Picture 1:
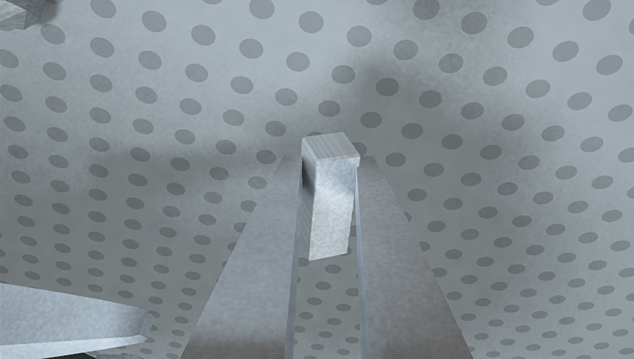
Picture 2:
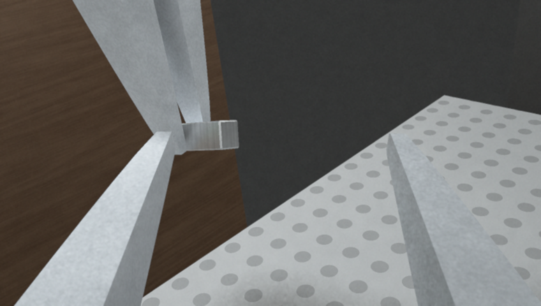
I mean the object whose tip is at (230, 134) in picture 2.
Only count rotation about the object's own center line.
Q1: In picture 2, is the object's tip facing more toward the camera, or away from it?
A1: toward

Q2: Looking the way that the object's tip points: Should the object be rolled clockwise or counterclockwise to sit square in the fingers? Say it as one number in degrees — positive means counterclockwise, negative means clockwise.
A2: -21

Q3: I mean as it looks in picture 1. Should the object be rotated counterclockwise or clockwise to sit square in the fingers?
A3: clockwise
